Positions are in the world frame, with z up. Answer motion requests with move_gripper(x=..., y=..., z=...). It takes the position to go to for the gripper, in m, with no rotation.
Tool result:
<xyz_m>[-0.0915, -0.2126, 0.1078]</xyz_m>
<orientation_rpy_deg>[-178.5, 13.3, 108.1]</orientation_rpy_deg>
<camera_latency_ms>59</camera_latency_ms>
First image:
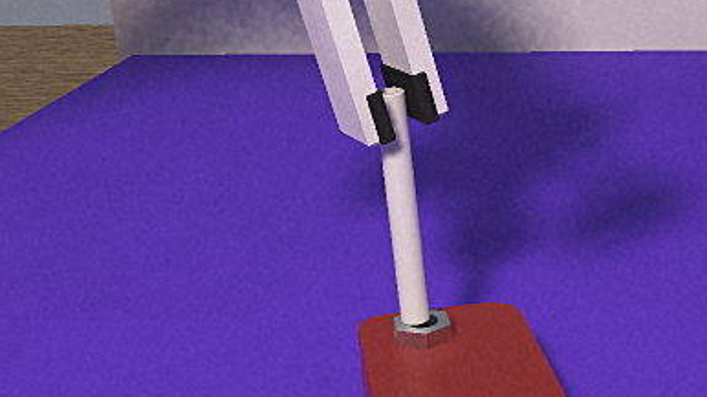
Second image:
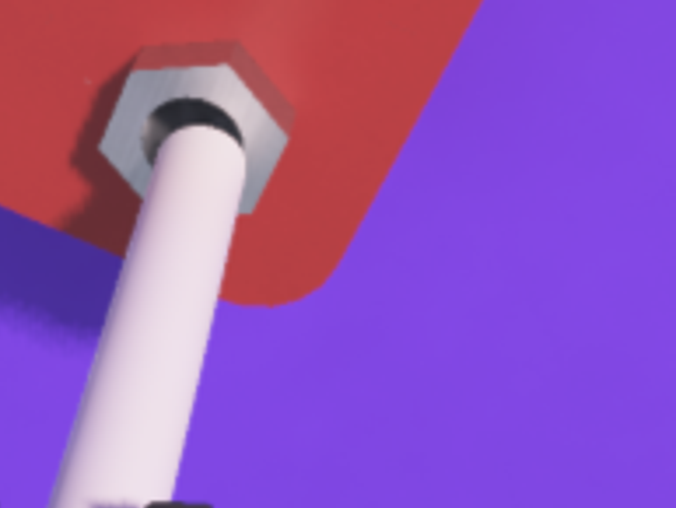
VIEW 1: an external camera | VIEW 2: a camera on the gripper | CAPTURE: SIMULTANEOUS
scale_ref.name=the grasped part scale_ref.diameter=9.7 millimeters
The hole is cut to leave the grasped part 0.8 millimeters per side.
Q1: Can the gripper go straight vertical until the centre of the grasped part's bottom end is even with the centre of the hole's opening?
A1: move_gripper(x=-0.0915, y=-0.2126, z=0.1074)
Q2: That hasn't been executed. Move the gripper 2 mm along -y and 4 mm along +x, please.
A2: move_gripper(x=-0.0875, y=-0.2146, z=0.1078)
